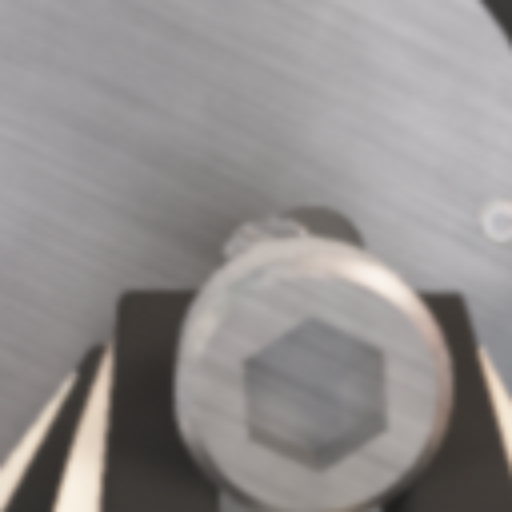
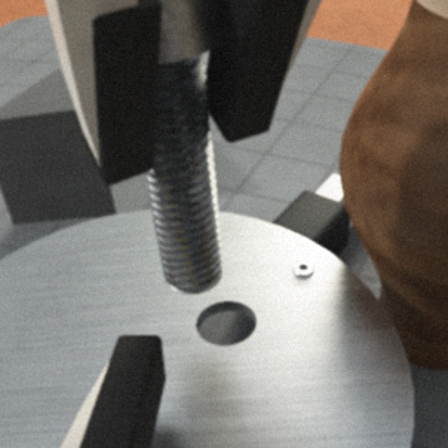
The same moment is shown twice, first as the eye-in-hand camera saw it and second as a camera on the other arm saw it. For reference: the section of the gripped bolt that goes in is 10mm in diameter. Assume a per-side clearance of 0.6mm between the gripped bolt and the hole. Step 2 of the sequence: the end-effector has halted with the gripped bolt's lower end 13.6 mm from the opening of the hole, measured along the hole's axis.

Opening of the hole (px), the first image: (311, 260)
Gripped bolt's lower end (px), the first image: (272, 270)
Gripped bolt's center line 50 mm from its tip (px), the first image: (314, 390)
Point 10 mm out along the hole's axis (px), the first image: (319, 271)
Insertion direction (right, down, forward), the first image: [0.00, -0.20, 0.98]
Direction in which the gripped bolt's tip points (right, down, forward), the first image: [0.00, -0.22, 0.98]
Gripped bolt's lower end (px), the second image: (193, 275)
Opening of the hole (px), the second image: (226, 322)
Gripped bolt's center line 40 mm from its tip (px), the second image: (164, 51)
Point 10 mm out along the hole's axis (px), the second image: (221, 282)
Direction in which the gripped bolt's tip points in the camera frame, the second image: [0.01, 0.59, 0.81]
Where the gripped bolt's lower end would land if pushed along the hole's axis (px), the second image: (202, 330)
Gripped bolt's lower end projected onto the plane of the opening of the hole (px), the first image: (265, 254)
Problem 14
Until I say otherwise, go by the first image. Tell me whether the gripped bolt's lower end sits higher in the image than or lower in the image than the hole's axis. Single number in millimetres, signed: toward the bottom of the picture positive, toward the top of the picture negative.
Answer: -0.6
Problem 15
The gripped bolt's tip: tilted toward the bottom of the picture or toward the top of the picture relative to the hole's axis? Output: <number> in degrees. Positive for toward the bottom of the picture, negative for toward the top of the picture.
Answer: -1
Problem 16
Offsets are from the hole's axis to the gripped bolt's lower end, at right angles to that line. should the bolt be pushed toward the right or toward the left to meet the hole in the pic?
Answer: toward the right
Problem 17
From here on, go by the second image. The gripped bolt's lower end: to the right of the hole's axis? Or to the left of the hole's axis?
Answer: Left
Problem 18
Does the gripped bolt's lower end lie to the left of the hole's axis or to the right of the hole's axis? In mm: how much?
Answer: Left, 4.5 mm
